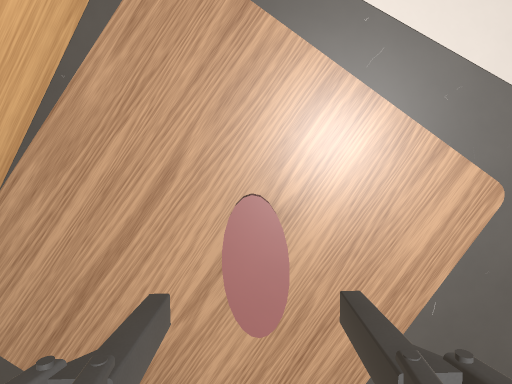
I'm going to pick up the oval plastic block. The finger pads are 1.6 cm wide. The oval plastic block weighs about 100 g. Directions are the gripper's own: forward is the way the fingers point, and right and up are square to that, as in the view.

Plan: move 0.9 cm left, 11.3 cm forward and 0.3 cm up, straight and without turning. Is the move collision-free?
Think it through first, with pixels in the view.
Path of the gripper's tip: (255, 308) to (243, 243)
Height above the table: 14.3 cm to 2.9 cm
Nothing is in the way.
Answer: Yes.
